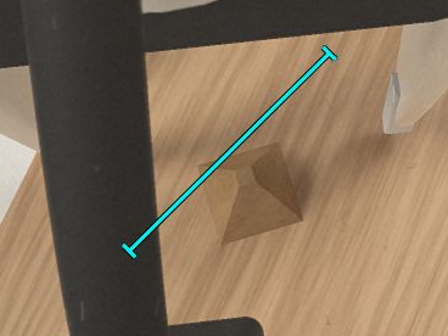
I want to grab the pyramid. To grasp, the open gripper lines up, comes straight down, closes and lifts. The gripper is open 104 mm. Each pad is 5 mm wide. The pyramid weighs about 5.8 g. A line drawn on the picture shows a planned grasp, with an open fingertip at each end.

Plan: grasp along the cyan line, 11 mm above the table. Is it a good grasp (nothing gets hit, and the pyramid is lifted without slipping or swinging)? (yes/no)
no
